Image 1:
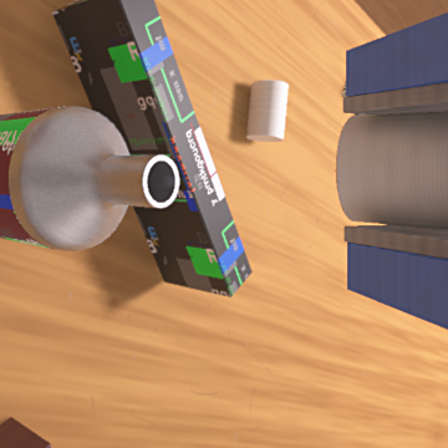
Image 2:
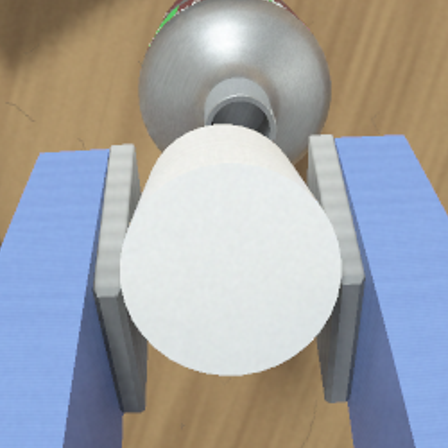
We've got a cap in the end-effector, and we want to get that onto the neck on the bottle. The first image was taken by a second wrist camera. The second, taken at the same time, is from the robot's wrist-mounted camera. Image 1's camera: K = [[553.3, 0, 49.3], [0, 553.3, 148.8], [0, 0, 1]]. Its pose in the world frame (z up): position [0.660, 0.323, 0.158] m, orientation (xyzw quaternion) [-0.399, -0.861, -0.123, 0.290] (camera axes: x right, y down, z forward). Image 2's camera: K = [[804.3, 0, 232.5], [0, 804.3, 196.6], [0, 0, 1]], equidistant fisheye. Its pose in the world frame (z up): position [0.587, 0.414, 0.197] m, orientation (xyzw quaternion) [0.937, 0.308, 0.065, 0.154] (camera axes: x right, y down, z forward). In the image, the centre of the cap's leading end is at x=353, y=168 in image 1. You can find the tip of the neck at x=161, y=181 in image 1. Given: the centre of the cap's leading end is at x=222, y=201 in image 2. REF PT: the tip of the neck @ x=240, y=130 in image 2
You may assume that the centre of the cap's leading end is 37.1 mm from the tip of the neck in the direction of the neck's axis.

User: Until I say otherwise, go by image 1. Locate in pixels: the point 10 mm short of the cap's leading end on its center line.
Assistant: x=430, y=169
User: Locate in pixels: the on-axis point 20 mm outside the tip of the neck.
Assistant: x=247, y=184
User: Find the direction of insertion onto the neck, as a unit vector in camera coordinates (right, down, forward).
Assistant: [-0.60, 0.02, 0.80]
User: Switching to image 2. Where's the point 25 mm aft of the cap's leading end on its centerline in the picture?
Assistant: x=230, y=267
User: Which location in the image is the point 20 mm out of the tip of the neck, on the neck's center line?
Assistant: x=246, y=169
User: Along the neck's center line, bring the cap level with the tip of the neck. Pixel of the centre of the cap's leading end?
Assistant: x=219, y=118
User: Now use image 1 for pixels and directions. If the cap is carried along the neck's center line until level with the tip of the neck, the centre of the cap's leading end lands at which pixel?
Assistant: x=168, y=166
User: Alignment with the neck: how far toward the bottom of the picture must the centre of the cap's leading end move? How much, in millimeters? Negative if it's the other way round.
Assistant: 3
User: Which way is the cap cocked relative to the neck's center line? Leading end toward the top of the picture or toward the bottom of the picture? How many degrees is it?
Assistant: Up, 0.7 degrees
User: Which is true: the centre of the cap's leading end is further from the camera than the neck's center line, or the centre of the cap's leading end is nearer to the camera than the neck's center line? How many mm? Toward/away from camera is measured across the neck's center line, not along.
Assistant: Further, 2 mm
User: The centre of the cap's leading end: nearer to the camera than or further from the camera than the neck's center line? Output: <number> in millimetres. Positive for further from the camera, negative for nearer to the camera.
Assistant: 2
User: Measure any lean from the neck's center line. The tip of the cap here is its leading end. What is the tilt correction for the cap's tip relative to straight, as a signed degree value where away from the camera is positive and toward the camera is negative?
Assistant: +8.0°
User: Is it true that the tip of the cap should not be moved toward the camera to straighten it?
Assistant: Yes
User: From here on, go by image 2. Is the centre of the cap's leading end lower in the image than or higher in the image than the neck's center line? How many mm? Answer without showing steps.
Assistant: Higher, 2 mm
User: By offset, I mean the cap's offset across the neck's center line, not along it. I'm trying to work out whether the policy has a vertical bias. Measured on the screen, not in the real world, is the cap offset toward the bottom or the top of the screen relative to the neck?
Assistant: Top
